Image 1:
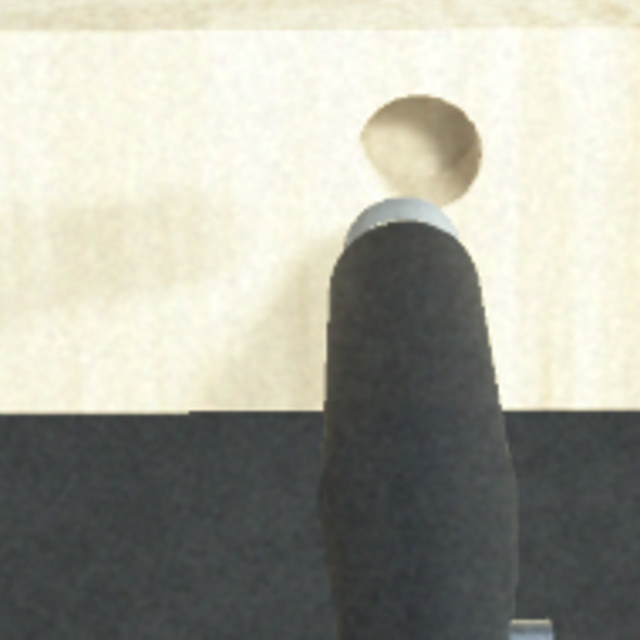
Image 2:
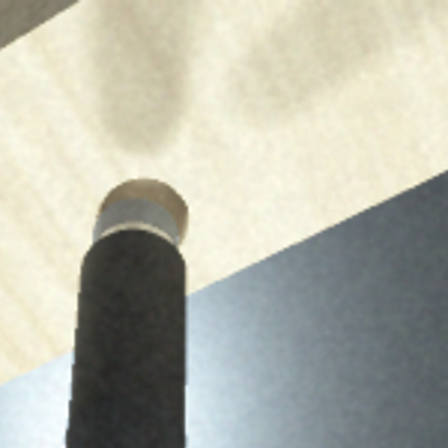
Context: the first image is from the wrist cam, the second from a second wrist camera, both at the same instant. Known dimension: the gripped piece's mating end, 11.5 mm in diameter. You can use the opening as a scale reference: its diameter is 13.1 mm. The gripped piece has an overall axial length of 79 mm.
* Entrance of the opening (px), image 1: [418, 154]
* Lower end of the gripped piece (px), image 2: [135, 234]
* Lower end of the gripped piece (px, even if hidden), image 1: [402, 248]
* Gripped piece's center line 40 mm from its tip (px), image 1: [418, 510]
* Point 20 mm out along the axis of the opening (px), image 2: [143, 308]
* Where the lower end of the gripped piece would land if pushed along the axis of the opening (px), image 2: [136, 188]
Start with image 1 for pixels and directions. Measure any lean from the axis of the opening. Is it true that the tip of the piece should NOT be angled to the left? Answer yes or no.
yes
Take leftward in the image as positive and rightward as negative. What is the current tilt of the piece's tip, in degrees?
3°
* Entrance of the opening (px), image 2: [143, 221]
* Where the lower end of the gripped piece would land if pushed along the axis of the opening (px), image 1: [403, 198]
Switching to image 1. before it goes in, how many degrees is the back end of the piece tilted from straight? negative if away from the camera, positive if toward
+2°
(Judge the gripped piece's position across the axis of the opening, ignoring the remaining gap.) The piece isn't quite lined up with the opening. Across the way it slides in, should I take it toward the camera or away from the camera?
toward
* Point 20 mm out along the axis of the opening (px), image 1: [416, 249]
